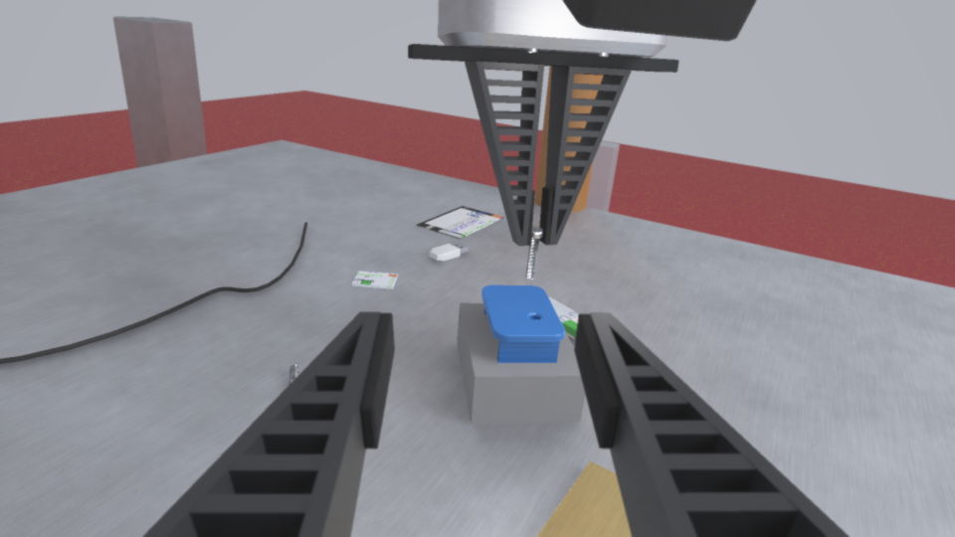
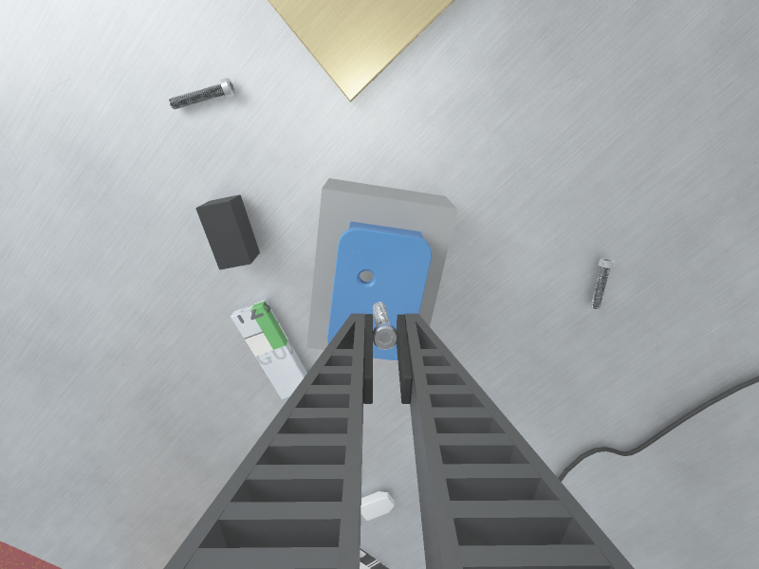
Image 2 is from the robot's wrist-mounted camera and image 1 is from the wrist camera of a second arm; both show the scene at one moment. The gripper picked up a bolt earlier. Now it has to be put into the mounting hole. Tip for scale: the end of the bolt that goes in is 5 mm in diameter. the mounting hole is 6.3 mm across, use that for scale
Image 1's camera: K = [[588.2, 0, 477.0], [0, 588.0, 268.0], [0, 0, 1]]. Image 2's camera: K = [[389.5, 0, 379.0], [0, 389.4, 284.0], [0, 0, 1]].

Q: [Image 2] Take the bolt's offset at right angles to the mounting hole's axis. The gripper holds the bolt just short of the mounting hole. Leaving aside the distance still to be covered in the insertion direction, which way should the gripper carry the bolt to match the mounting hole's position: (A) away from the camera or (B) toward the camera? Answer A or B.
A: B

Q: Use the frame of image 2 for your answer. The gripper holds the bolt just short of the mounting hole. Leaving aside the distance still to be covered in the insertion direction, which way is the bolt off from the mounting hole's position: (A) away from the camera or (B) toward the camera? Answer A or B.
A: A

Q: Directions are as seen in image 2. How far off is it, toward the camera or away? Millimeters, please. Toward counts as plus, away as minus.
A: -2.2 mm

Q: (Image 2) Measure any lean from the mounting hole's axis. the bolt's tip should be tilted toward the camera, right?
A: yes

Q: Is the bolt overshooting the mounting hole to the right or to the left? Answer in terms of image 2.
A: right

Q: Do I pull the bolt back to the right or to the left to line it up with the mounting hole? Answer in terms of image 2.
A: left

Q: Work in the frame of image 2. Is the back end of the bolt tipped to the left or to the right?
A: right

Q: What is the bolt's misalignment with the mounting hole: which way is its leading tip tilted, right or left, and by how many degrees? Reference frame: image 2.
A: Left, 3 degrees
